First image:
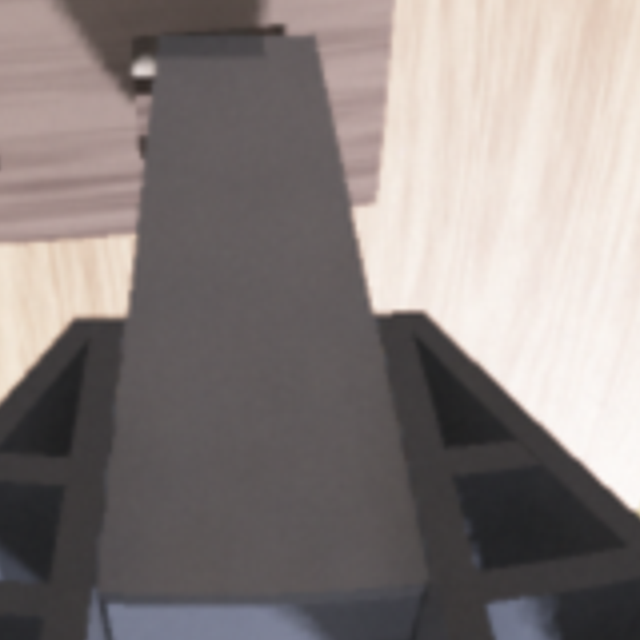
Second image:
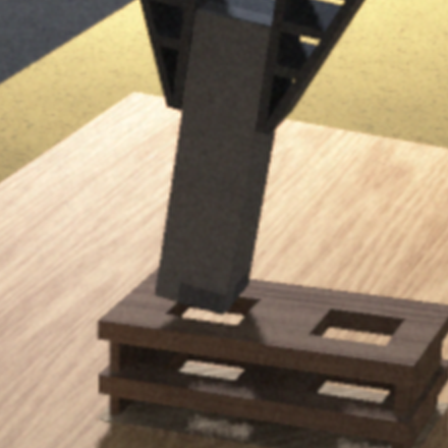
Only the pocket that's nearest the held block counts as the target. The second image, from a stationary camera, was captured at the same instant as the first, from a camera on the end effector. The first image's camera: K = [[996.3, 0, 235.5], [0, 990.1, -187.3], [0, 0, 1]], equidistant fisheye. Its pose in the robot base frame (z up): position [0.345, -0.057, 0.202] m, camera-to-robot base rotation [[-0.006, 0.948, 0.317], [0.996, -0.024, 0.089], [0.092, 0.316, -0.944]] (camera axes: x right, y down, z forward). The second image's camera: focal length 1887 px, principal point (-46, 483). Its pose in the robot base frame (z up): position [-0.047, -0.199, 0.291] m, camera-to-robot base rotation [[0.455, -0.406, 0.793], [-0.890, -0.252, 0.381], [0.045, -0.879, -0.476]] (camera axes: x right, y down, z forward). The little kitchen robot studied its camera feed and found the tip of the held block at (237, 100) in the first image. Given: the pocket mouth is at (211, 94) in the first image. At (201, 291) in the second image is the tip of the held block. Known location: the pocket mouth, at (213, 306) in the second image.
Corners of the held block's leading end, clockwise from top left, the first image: (163, 38), (310, 36), (306, 158), (168, 159)
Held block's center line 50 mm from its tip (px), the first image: (248, 361)
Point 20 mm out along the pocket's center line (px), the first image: (237, 183)
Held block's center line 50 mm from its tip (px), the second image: (228, 125)
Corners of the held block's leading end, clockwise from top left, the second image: (182, 268), (245, 287), (221, 315), (156, 296)
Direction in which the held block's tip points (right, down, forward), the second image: [-0.07, 0.82, 0.57]
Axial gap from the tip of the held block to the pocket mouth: 4.7 mm
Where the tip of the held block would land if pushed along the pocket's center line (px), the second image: (201, 307)
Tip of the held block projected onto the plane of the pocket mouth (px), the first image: (231, 82)
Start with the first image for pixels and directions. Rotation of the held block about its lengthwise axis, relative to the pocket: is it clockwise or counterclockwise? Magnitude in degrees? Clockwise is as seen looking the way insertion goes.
Clockwise, 0.6 deg
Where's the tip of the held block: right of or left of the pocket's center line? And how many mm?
Right, 3.2 mm
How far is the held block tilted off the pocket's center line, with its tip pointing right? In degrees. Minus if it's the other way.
7.7
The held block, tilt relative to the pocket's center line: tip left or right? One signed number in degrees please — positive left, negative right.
-7.7
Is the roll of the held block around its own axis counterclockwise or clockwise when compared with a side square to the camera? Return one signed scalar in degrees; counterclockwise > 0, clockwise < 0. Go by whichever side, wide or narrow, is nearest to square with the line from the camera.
-1.9
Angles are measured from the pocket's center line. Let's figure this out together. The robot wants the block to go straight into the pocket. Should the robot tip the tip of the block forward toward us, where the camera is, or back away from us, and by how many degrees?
Forward toward us, 7.4 degrees.
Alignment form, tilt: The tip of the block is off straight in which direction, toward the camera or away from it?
The tip is off straight by 7.4° away from the camera.
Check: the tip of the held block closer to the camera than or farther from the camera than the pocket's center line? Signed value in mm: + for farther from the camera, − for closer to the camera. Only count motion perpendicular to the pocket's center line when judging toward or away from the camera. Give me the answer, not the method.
-1.1
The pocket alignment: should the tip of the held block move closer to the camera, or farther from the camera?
Farther
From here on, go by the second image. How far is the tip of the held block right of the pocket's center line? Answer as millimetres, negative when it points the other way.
-3.2
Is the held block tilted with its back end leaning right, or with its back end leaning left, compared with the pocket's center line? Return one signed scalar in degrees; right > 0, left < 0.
6.9
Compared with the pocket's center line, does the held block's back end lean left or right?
Right
